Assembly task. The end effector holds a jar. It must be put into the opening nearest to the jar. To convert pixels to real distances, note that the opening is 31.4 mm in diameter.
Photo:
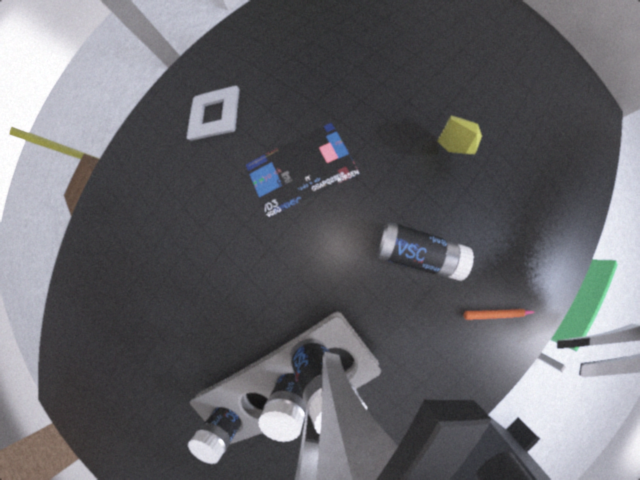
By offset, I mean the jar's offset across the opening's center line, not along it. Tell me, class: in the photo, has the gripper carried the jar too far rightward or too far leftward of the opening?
It has carried it too far leftward.
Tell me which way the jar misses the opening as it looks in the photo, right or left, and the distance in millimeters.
Left, 21.5 millimeters
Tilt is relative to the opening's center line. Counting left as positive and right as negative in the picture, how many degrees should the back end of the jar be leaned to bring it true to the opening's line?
20°
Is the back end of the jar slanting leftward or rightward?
It slants rightward.
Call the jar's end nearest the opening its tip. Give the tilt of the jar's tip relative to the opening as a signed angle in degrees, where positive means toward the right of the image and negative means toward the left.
-20°
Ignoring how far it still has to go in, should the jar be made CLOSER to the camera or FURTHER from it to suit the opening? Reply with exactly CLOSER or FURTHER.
FURTHER
